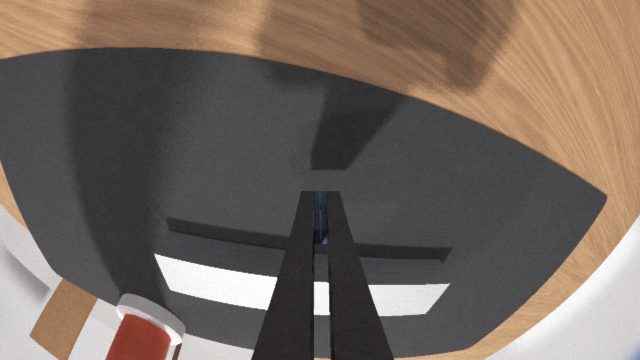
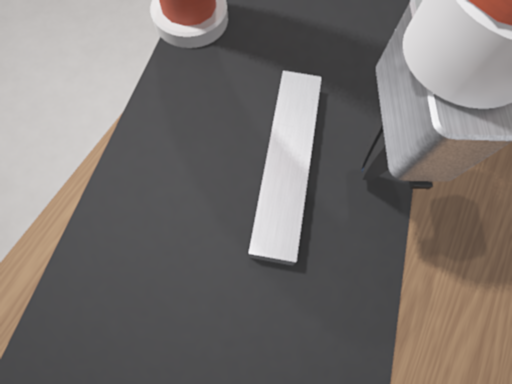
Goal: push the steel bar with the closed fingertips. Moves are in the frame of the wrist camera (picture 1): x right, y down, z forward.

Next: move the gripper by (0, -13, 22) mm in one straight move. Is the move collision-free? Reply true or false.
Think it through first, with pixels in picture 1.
Path of the gripper's tip: (320, 197) to (320, 170)
Height above the table: 16 mm to -10 mm
After 17 mm, a finger hits the table at (321, 173).
Answer: false

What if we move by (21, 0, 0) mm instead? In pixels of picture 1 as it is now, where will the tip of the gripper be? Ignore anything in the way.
(365, 197)

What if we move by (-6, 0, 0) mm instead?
(308, 197)
